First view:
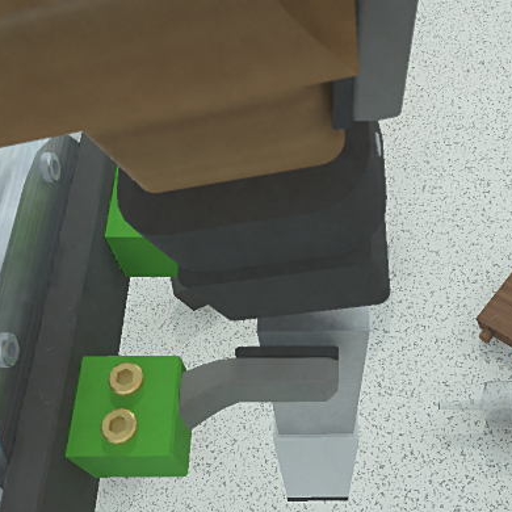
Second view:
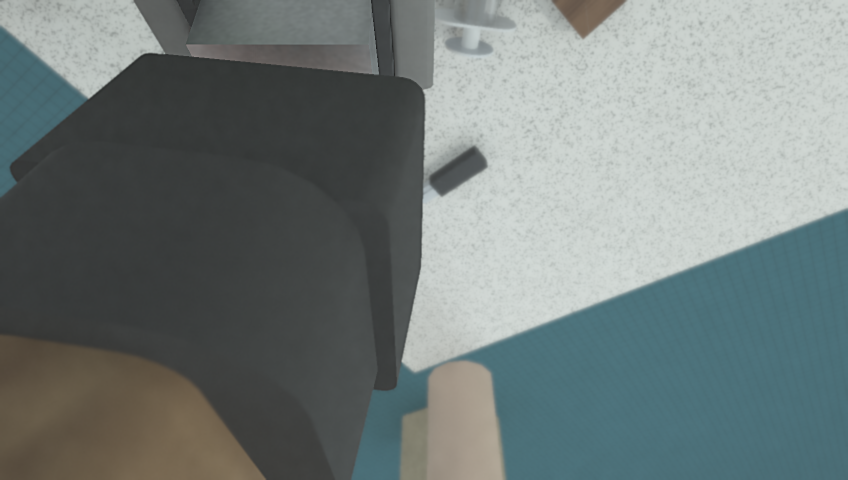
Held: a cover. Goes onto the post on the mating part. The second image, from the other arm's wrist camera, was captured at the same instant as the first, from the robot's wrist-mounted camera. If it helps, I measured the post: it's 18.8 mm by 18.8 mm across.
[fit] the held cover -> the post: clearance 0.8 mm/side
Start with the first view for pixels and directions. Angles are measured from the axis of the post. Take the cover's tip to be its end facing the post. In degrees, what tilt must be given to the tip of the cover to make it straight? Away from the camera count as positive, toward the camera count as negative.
-9°
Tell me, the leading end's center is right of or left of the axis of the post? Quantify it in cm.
left, 0.1 cm
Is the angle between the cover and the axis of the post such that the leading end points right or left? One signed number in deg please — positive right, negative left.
15
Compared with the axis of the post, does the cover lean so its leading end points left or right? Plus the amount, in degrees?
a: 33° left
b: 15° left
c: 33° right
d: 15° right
d
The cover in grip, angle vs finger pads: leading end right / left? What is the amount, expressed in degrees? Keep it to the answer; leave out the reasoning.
right, 15°
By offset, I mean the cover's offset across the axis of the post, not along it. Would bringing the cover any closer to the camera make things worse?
No
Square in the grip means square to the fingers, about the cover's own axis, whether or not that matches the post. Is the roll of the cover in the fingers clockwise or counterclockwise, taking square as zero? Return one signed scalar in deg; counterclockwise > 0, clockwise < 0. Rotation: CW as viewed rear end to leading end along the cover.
1
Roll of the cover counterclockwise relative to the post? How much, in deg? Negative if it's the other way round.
0
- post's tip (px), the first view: (313, 282)
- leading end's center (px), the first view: (303, 234)
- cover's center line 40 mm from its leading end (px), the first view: (188, 65)
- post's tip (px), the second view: (298, 109)
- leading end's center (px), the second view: (301, 180)
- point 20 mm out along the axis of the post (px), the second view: (274, 259)
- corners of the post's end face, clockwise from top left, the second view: (185, 44), (368, 44), (382, 157), (246, 157)
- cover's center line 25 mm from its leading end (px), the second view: (185, 407)
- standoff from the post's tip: 1.1 cm
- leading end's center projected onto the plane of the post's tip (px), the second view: (313, 100)
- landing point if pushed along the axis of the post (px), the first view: (304, 272)
